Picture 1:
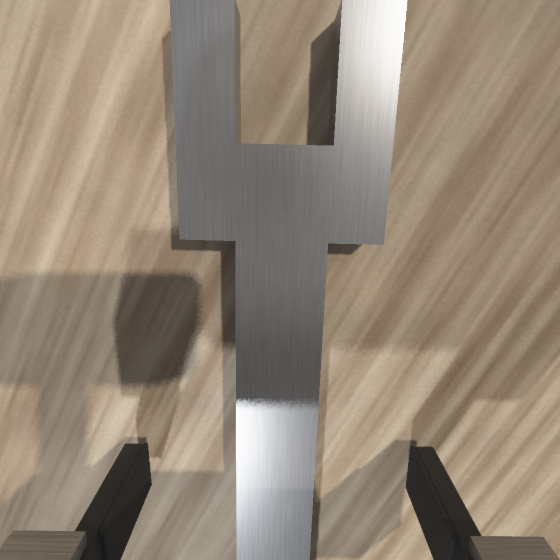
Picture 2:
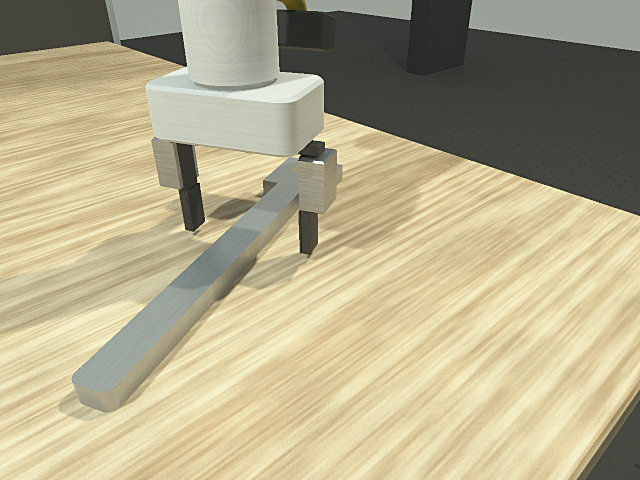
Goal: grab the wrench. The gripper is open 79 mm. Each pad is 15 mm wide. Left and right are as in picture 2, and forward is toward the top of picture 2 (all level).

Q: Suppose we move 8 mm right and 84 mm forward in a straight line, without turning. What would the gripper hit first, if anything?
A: The wrench
